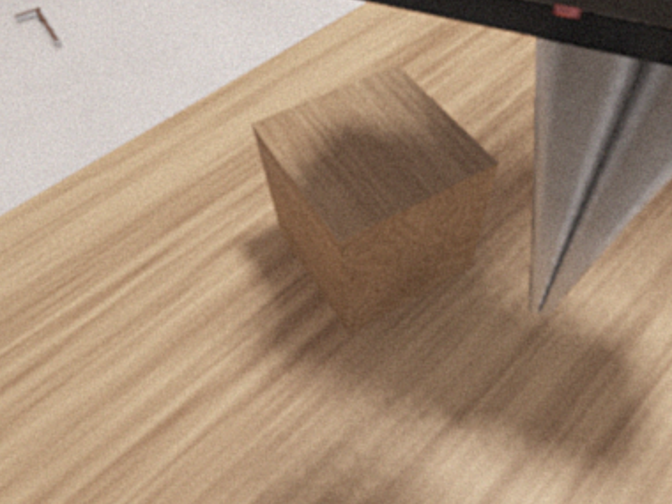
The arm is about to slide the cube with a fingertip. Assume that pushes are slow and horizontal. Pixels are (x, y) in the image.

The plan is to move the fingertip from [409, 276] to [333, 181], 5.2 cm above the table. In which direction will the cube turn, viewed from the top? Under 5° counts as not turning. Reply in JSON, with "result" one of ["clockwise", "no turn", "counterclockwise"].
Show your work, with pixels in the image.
In the image, it goes mostly up.
The center of mass is at [372, 203]. Projected to the push's height, it's at [372, 163].
The push's line passes left of the center of mass.
Pushing up, left of the center of mass, turns it clockwise.
Answer: {"result": "clockwise"}
